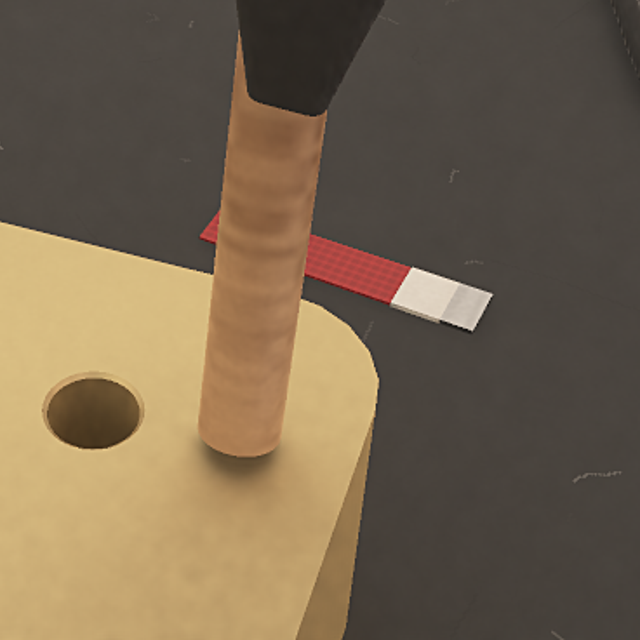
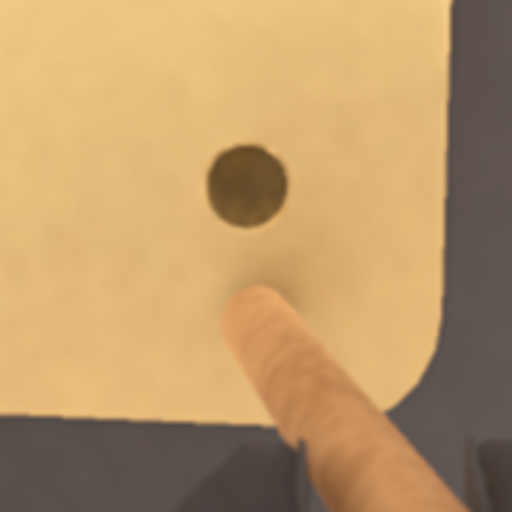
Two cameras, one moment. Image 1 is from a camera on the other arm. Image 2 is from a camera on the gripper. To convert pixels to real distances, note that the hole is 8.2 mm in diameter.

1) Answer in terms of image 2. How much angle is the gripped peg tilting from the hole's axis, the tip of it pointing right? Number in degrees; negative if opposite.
-13
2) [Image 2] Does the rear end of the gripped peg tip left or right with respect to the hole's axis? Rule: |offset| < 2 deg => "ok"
Right
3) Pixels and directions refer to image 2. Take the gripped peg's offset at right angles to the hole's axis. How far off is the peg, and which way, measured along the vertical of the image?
13 mm toward the bottom
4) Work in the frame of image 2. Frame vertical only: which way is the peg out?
Toward the bottom
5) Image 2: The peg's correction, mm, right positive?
-1 mm
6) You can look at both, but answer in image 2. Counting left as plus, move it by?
1 mm
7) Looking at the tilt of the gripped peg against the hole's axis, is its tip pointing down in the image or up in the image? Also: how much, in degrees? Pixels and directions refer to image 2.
0 deg
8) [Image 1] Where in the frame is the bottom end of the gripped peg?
(239, 430)
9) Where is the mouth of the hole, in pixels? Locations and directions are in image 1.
(93, 409)
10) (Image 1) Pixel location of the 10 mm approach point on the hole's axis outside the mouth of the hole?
(88, 330)
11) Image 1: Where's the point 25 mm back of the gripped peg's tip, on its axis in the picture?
(271, 168)
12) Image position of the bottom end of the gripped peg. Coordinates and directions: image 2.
(255, 322)
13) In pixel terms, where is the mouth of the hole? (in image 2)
(246, 187)
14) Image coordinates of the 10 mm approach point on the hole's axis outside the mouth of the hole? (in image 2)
(241, 205)
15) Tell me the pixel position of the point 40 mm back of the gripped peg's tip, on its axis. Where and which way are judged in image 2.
(367, 474)
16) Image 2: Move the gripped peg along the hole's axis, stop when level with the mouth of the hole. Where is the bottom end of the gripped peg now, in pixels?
(256, 320)
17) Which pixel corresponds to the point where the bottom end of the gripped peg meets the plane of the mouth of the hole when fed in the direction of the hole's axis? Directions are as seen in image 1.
(238, 437)
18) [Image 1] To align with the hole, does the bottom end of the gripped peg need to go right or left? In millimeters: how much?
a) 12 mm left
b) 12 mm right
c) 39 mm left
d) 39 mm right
a
